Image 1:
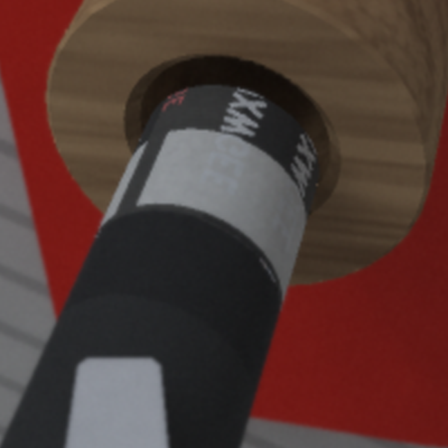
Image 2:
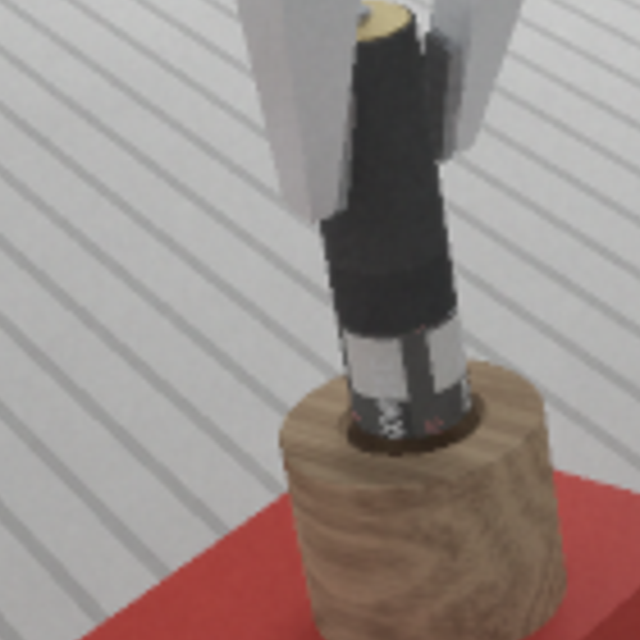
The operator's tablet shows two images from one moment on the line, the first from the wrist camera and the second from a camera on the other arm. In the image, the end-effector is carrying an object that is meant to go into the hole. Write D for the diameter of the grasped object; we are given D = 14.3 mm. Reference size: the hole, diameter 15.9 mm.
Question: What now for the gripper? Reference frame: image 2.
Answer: It's lined up and straight, so guide it straight in.
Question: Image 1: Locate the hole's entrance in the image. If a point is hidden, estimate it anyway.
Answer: [230, 143]
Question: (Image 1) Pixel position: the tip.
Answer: [232, 153]
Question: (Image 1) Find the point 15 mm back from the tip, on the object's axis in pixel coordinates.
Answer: [180, 292]
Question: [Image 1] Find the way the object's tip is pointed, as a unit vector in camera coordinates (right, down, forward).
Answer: [0.30, -0.49, 0.82]
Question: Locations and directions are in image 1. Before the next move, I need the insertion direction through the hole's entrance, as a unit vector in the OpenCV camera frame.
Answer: [0.30, -0.50, 0.82]
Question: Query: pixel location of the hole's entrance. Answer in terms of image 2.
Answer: [412, 418]
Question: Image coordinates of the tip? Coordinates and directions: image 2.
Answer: [413, 411]
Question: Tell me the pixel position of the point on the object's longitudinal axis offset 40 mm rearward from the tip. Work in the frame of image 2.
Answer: [364, 104]
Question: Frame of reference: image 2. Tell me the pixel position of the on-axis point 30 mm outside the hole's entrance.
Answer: [375, 193]
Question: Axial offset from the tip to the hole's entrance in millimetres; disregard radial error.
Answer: 1.1 mm
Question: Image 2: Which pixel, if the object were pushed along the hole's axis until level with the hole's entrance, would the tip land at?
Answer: [414, 418]
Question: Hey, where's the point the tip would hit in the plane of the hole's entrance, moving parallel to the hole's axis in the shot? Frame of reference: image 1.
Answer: [235, 144]
